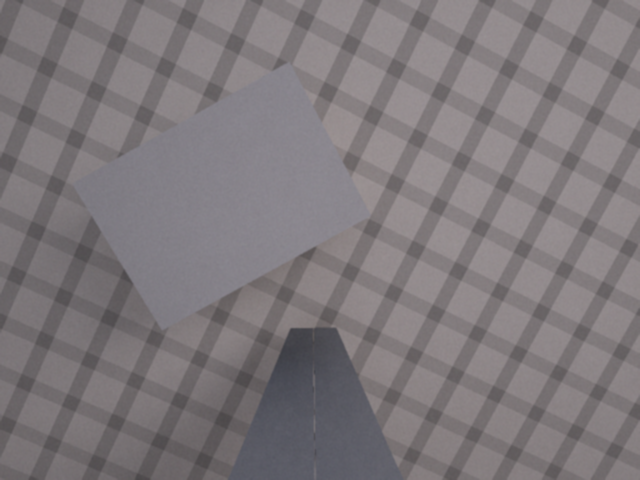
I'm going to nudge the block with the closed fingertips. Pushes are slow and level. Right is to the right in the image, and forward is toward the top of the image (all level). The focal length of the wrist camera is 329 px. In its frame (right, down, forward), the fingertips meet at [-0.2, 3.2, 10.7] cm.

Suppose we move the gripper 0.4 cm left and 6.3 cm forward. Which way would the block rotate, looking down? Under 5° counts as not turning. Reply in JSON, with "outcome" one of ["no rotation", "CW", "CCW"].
{"outcome": "CCW"}
